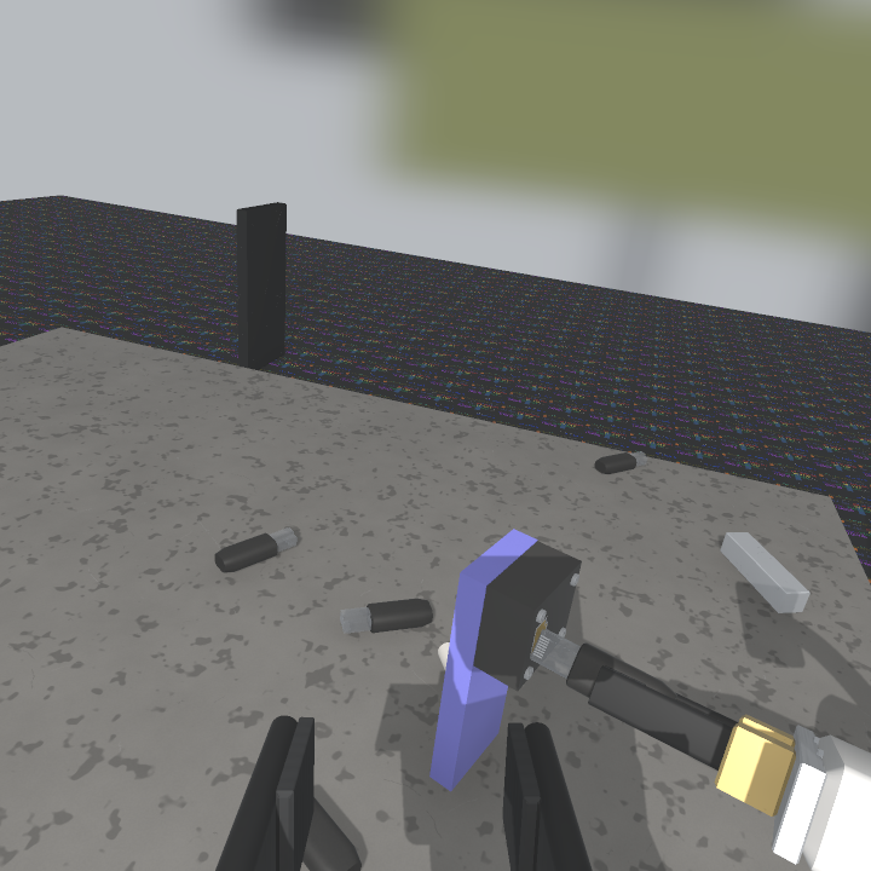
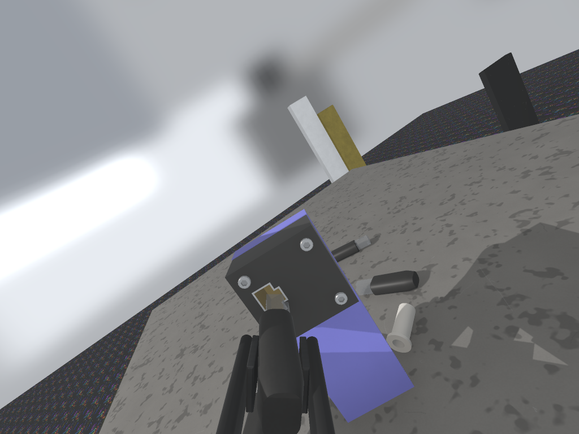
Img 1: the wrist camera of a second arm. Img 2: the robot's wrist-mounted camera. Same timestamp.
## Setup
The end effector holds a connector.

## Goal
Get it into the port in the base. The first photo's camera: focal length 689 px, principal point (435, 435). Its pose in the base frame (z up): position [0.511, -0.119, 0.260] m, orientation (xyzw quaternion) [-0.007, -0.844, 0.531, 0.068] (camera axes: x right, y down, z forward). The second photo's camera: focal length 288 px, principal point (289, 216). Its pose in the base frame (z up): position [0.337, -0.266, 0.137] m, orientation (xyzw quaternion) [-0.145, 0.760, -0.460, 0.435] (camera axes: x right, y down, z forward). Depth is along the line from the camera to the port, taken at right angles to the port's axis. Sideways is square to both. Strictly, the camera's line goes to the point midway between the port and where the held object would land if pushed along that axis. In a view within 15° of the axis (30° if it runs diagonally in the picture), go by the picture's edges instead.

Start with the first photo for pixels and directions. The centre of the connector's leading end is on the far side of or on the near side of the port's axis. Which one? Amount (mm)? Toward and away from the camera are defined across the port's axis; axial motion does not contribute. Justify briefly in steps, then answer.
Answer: The first photo: tip at (538, 643), port at (538, 636)
The second photo: tip at (274, 307), port at (269, 301)
Let g be the gap along the axis, d the offset away from the first photo's camera, and s the offset downward in the first photo
s ≈ 2.2 mm
In the first photo it looks 0.9 mm out along the axis: 0.97 g + 0.26 d = 0.9
In the second photo it looks 1.8 mm across the axis (right is positive): 0.99 d - 0.11 s = 1.8
Solving: g = 0.4 mm, d = 2.1 mm
Final answer: Far side, 2.1 mm

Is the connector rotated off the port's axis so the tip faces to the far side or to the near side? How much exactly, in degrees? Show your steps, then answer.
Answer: If it were straight, the connector would be seen about 75° from end-on
It's seen about 78° from end-on
Its tail end leans 78 - 75 = 3° to the far side, so its tip points to the near side
Final answer: Near side, 3°

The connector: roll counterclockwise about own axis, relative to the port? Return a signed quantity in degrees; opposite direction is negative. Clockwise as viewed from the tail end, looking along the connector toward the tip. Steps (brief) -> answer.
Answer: Across its tip, its midline runs from (531, 658) to (544, 629)
Matched to the port, that would run from (535, 655) to (541, 631)
So it's rolled about 34° clockwise
Final answer: -34
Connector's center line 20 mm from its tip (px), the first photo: (588, 670)
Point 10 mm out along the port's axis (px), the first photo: (563, 650)
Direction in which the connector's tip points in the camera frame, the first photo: [-0.83, -0.34, 0.45]
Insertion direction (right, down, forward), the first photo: [-0.81, -0.33, 0.49]
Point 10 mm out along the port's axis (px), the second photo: (269, 314)
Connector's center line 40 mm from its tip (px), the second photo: (279, 385)
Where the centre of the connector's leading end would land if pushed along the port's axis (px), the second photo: (274, 306)
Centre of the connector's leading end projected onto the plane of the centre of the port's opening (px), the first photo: (537, 643)

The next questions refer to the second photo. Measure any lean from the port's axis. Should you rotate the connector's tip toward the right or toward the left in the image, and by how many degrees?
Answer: Toward the right, 3°

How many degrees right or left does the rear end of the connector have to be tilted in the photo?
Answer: 3° left.
